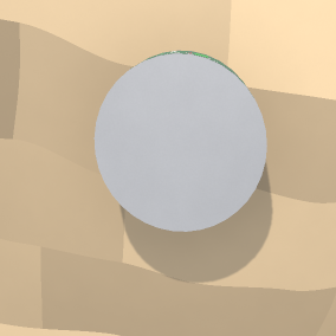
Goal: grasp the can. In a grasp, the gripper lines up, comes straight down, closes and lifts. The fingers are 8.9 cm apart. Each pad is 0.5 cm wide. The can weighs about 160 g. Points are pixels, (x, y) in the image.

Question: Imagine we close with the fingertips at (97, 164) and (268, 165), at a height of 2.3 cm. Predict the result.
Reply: It's held firmly, and lifts cleanly.
